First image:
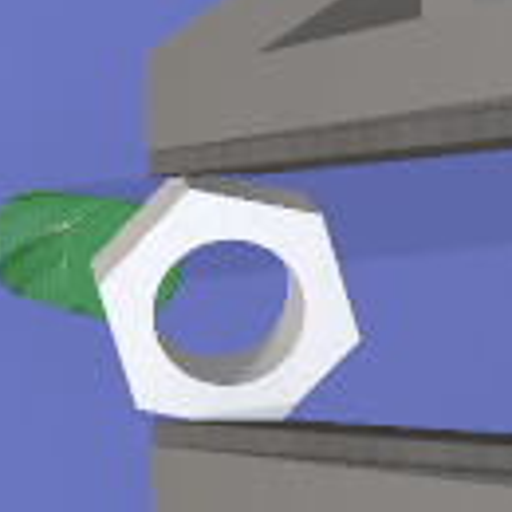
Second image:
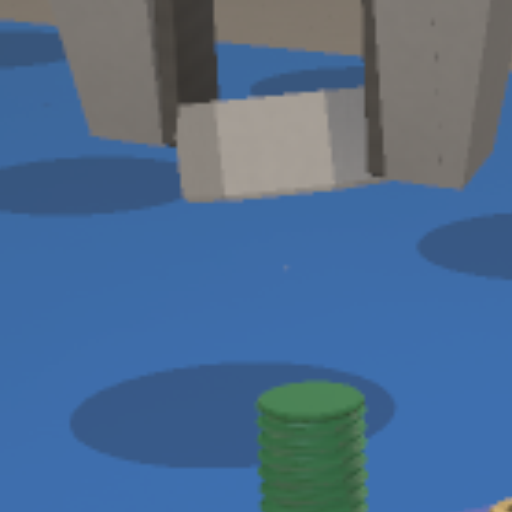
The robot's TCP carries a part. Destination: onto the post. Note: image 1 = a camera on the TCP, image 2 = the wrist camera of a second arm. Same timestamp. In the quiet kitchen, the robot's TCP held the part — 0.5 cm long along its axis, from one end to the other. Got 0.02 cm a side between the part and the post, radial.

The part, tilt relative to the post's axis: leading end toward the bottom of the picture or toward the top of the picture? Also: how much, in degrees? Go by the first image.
Up, 9.1°
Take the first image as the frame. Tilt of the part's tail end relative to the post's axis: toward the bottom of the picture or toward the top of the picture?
Down
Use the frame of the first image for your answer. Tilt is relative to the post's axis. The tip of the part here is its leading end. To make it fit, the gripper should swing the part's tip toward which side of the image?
Left
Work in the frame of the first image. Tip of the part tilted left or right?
Right
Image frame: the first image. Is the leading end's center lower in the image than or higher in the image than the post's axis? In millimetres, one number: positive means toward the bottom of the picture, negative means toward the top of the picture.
0
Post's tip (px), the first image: (123, 262)
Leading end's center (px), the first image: (214, 286)
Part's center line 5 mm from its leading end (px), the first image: (228, 312)
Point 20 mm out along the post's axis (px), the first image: (247, 288)
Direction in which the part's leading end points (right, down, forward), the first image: [0.08, -0.23, 0.97]
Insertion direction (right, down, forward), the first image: [-0.08, -0.07, 0.99]
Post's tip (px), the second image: (310, 397)
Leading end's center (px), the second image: (289, 192)
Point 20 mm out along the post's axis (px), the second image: (299, 34)
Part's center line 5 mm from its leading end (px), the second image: (278, 97)
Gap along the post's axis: 12 mm
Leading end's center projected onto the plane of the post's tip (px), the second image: (295, 403)
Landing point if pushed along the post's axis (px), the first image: (144, 271)
